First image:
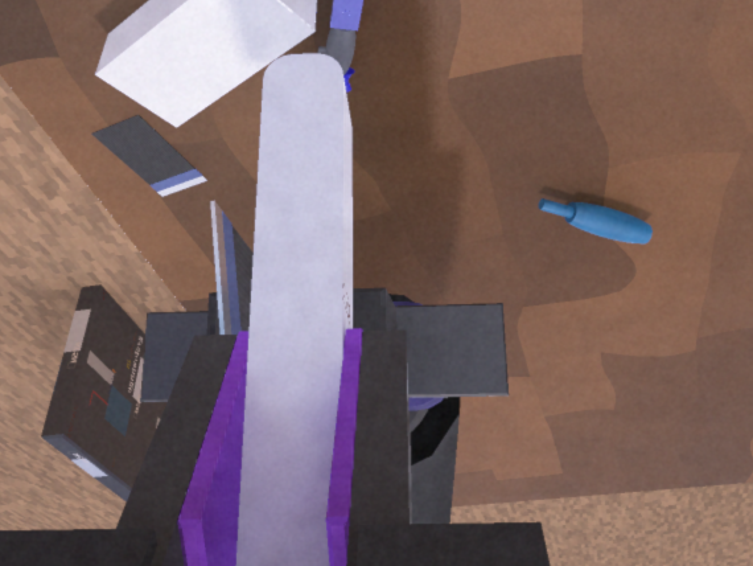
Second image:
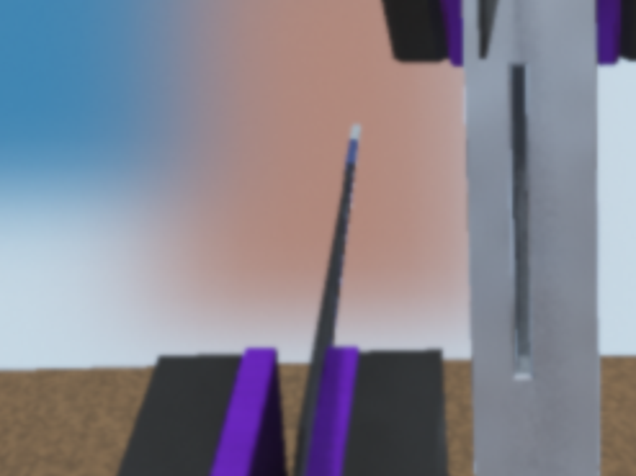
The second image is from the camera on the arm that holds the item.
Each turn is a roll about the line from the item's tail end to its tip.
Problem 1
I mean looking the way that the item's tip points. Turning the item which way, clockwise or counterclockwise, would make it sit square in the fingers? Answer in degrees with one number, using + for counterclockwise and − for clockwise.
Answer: 9

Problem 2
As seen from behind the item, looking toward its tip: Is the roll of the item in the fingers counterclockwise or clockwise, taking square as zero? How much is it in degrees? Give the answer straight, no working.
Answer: clockwise, 9°
